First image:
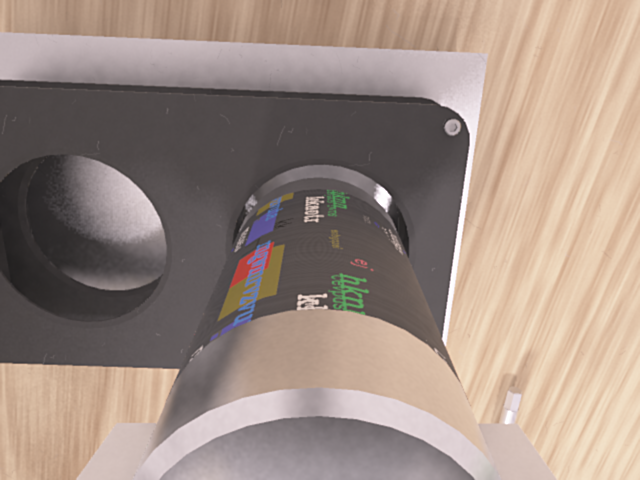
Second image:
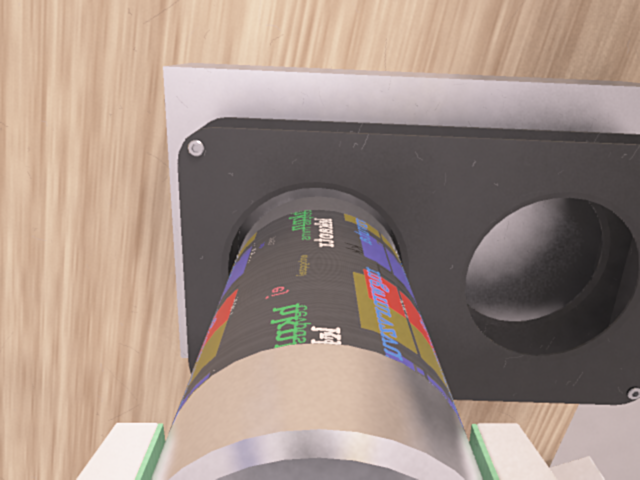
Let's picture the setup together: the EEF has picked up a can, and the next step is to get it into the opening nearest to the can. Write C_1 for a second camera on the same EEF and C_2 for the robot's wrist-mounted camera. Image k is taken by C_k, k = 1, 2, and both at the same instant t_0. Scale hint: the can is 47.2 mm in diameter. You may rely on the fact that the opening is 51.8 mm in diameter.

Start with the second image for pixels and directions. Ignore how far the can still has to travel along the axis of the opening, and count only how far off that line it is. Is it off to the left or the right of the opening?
right

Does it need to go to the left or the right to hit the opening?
left

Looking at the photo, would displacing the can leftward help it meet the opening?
Yes
